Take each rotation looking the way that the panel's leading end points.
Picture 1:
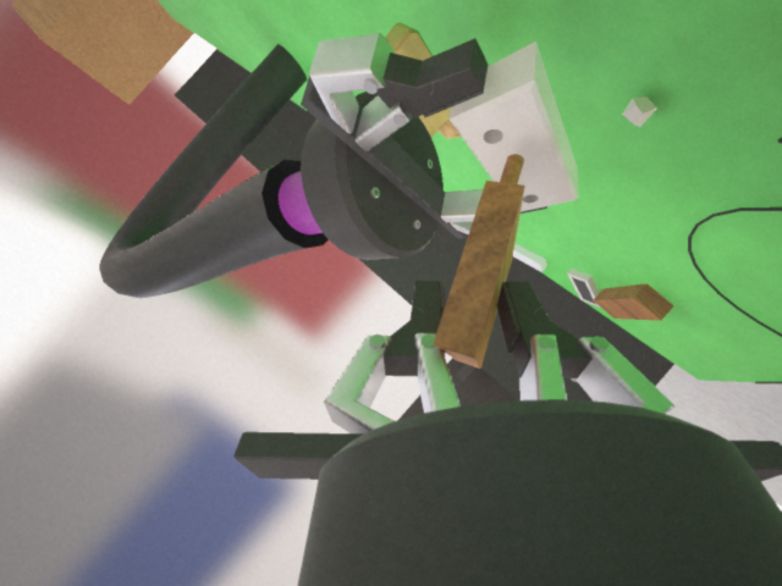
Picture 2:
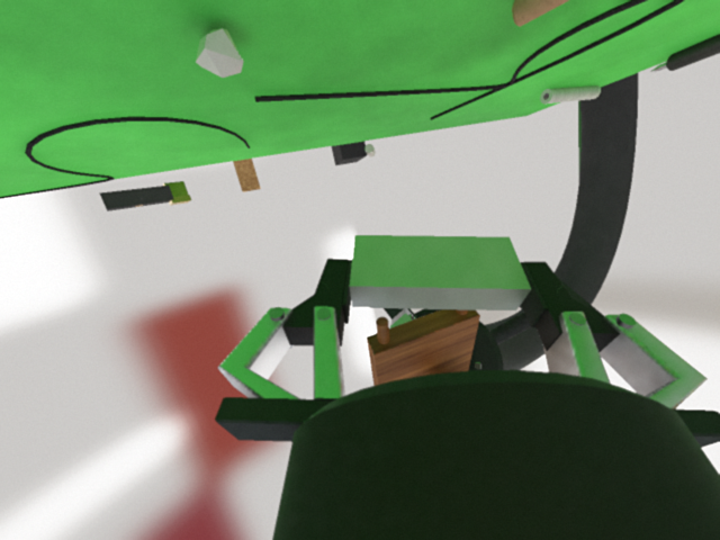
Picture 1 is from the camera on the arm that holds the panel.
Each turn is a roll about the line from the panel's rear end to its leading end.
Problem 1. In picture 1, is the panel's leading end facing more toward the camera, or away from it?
Away
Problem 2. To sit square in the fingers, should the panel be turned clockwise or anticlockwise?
Clockwise
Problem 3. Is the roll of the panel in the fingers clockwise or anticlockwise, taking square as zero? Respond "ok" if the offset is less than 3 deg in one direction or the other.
Anticlockwise
